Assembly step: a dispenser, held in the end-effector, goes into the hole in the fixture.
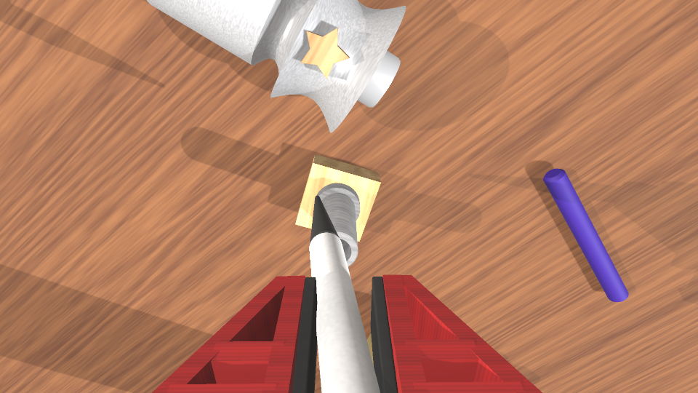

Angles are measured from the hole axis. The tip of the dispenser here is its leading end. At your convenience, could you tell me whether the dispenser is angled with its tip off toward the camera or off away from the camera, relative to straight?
Away
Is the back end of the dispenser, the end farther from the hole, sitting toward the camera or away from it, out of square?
Toward the camera
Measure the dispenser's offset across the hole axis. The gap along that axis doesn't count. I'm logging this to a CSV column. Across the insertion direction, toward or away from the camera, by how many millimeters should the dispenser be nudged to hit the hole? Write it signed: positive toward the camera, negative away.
-19.8
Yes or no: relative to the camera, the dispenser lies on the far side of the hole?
No
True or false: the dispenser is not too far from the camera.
True
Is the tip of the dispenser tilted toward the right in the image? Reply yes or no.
no
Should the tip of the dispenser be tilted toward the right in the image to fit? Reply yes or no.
yes
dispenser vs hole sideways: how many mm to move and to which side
6.8 mm, right
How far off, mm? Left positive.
6.8 mm
